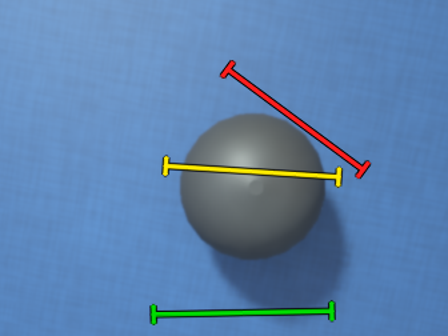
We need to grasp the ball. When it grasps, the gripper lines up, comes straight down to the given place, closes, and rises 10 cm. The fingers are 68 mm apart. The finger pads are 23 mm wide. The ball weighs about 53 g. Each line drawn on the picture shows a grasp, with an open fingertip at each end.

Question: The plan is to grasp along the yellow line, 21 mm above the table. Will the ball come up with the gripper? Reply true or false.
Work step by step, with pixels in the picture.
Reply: Open fingertips: (165, 166) and (338, 176)
Way in: clear.
The fingers overlap it by 34 mm from their tips.
Width at the pads: 54 mm
Once gripped, the pads press on it head-on.
Weight: about 53 g
Center of mass: (252, 187), 7 mm horizontally from the middle of where it's gripped
The pads can hold that.
Answer: true
